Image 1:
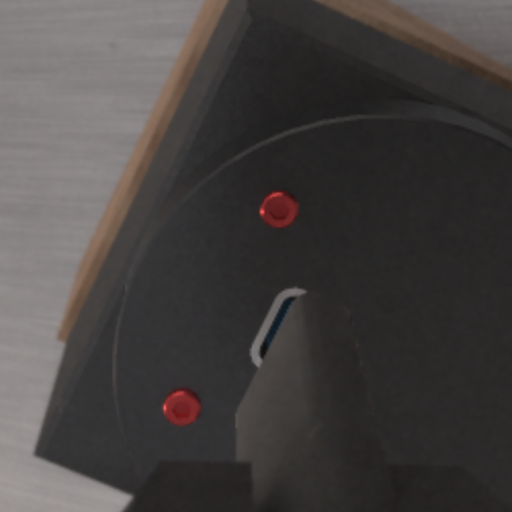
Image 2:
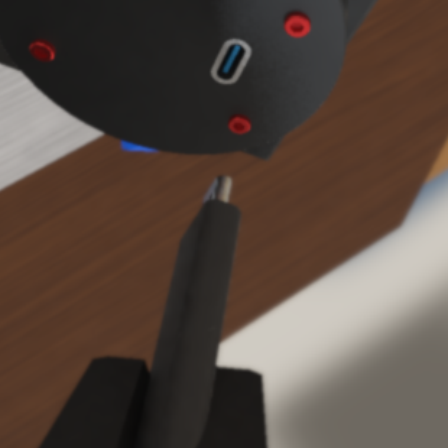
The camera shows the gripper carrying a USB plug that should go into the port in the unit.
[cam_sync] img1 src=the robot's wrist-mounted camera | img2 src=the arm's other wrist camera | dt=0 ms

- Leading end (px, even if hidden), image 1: [289, 335]
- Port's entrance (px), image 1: [282, 330]
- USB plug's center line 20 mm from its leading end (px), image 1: [300, 434]
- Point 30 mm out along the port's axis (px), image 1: [297, 468]
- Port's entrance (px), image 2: [230, 62]
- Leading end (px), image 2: [217, 188]
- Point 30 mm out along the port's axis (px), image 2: [199, 200]
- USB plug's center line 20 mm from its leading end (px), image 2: [195, 300]
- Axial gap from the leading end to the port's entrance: 21 mm
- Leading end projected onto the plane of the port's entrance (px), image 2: [236, 99]
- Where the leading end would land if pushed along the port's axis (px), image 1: [280, 257]
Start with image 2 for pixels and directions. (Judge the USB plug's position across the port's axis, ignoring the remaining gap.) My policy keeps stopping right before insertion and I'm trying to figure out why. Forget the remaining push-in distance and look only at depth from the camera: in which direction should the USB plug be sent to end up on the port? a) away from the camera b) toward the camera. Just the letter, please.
b
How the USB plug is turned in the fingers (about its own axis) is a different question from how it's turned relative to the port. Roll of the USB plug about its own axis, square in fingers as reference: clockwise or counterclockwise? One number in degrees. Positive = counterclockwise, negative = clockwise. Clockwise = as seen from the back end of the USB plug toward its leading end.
-24
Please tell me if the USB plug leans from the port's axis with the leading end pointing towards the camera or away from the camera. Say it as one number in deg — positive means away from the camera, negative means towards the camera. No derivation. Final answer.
-1
